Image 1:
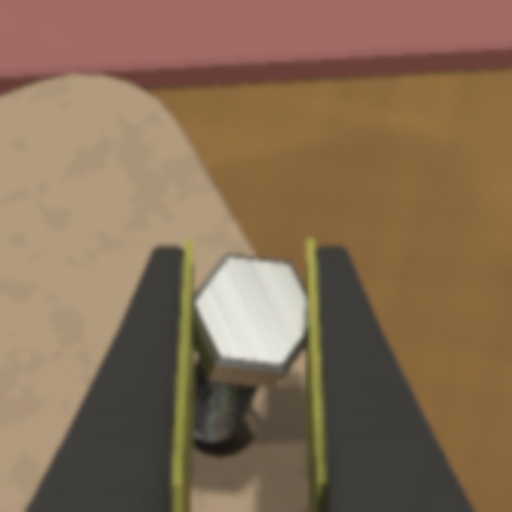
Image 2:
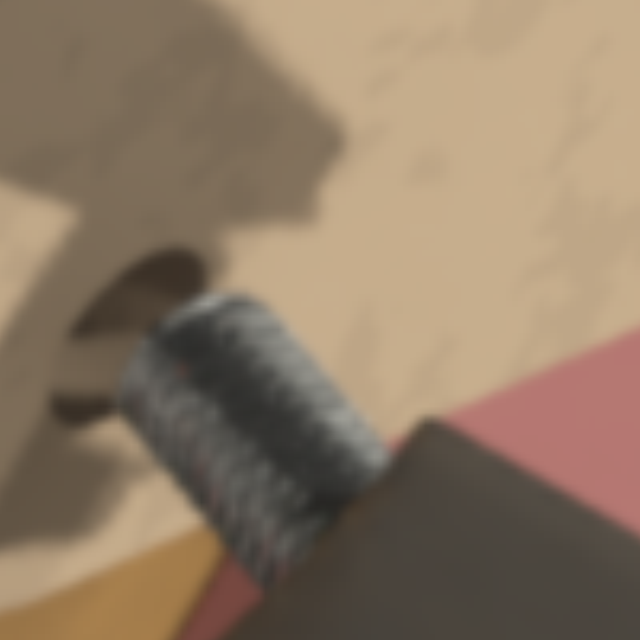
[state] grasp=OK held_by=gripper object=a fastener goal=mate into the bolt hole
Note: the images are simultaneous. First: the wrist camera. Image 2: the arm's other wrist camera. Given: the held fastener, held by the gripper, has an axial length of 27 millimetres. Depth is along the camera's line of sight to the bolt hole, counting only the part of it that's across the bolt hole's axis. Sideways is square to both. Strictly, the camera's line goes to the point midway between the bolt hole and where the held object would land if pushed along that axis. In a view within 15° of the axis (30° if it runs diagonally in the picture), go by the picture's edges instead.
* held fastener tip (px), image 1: [211, 410]
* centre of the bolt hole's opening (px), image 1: [220, 423]
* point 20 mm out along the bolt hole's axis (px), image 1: [224, 307]
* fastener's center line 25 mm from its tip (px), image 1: [251, 319]
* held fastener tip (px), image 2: [194, 360]
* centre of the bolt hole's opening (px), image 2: [129, 337]
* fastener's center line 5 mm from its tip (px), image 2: [276, 460]
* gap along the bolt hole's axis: 2 mm
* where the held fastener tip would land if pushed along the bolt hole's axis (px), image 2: [141, 317]
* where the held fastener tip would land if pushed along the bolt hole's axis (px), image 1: [211, 423]
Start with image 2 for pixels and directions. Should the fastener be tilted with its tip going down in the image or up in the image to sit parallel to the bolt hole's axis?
down
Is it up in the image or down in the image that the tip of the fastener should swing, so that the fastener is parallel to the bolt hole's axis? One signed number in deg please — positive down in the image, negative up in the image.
9.3
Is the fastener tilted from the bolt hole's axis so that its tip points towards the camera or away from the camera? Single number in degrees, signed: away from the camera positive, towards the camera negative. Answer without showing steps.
9.8
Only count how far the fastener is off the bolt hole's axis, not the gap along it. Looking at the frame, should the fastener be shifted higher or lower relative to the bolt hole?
Lower
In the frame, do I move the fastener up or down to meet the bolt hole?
down
